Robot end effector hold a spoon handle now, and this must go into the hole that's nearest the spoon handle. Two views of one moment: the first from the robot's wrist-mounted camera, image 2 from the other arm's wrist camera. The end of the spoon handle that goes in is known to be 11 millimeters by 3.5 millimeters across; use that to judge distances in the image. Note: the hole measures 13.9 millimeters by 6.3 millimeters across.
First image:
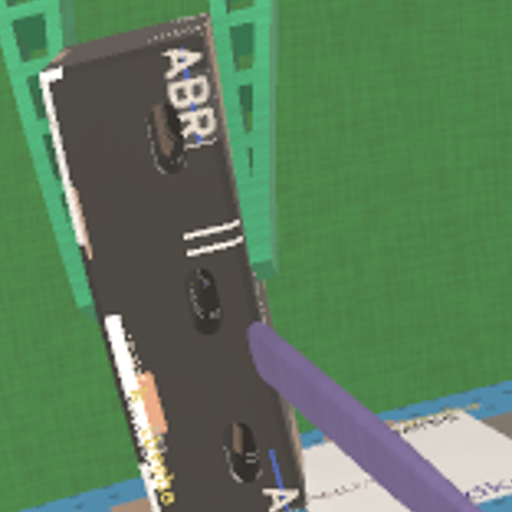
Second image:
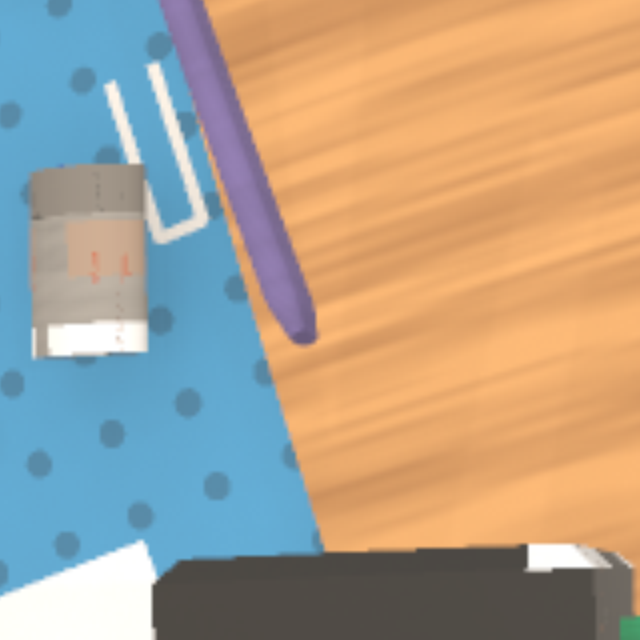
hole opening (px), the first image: (203, 301)
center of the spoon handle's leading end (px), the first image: (254, 343)
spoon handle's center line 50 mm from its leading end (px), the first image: (365, 439)
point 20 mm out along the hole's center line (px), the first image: (199, 335)
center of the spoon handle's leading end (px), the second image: (303, 338)
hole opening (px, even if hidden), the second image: (400, 557)
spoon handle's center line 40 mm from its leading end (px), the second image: (185, 12)
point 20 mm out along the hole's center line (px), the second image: (395, 358)
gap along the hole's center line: 23.0 mm
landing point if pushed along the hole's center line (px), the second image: (309, 561)
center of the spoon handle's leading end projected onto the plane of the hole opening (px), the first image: (255, 303)
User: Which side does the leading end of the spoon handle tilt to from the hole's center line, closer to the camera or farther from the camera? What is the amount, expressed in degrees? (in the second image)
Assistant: closer, 7°
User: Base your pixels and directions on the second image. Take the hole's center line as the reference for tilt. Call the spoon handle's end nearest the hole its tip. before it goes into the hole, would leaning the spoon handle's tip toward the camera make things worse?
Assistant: yes
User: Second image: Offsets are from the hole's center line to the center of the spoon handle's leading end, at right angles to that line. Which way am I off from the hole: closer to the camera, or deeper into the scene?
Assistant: Deeper into the scene.
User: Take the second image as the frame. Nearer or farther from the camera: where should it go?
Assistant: nearer
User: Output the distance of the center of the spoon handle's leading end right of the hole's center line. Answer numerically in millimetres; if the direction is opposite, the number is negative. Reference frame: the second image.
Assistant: -9.3
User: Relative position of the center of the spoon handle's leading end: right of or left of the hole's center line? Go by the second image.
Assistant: left
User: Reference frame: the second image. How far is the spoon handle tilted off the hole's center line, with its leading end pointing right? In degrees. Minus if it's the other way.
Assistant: 19
